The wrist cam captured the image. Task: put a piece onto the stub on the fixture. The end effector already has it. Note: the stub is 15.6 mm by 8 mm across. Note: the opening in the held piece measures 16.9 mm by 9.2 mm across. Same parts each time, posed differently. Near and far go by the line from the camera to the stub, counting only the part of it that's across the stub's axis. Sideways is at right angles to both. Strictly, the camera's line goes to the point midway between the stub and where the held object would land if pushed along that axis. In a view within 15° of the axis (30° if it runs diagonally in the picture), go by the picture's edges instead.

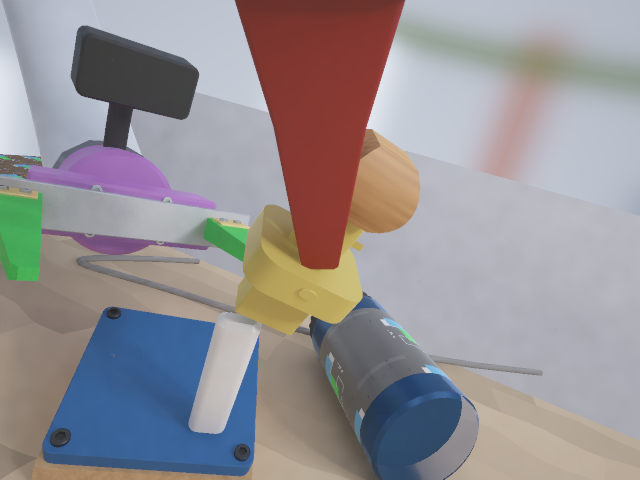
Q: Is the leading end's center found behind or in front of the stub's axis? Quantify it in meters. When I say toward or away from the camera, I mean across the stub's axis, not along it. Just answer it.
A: 0.0020 m behind
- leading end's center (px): [264, 310]
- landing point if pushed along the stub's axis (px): [260, 320]

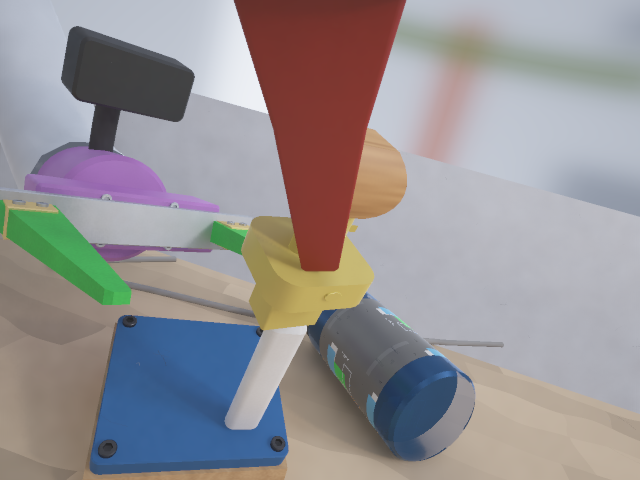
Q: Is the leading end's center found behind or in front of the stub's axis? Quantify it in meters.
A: 0.0046 m in front
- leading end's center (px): [282, 312]
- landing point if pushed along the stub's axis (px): [276, 325]

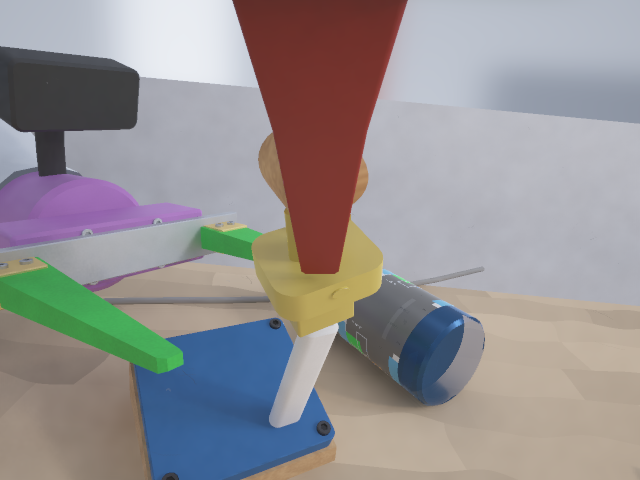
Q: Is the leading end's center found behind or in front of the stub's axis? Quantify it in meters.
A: 0.0022 m in front
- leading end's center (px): [319, 314]
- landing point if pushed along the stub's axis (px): [314, 325]

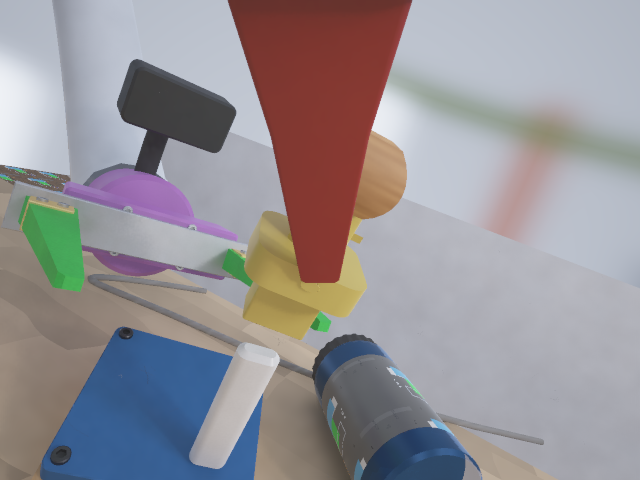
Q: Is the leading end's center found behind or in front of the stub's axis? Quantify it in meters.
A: 0.0035 m behind
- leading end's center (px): [273, 317]
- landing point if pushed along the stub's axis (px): [260, 342]

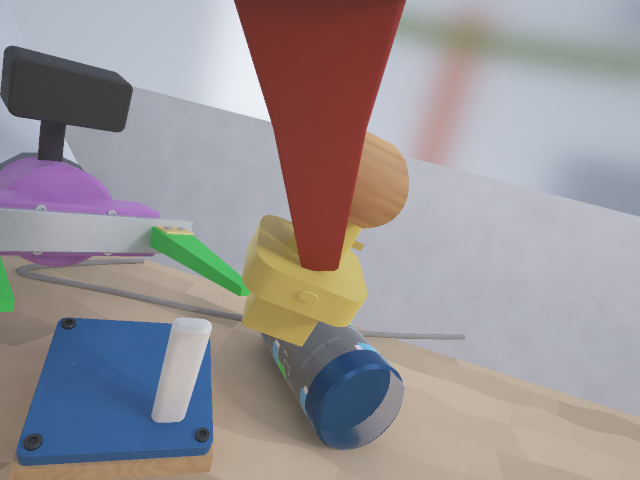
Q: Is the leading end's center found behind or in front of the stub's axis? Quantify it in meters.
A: 0.0172 m in front
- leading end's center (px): [273, 322]
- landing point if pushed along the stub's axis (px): [250, 376]

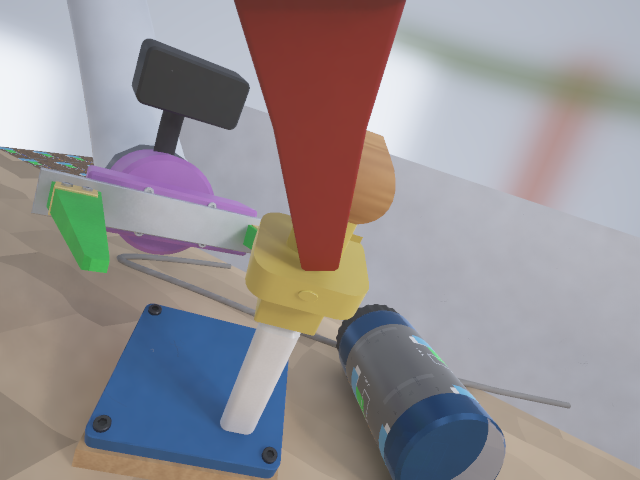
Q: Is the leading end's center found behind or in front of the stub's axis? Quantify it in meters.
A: 0.0000 m
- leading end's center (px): [285, 314]
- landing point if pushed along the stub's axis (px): [281, 323]

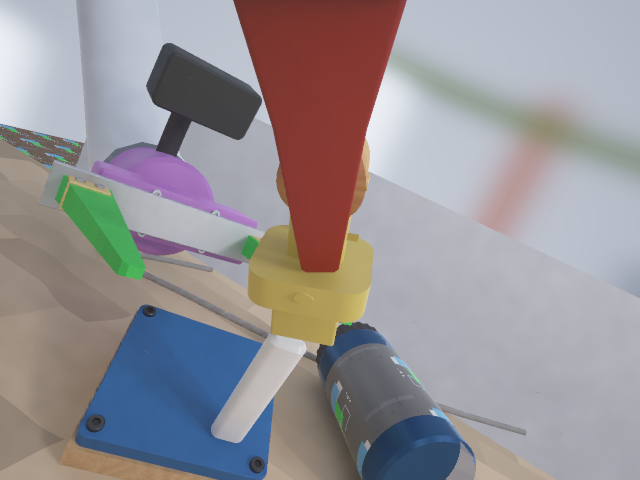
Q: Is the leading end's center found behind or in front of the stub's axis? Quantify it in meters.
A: 0.0054 m in front
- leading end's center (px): [304, 326]
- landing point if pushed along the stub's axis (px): [288, 350]

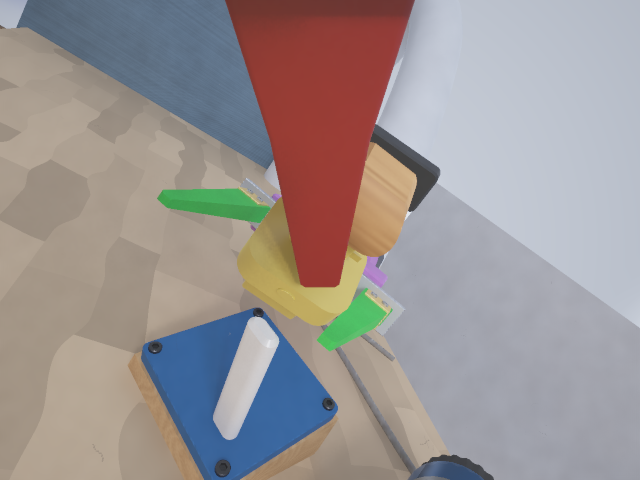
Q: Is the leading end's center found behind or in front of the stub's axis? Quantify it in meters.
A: 0.0041 m behind
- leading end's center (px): [274, 289]
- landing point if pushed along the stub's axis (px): [262, 319]
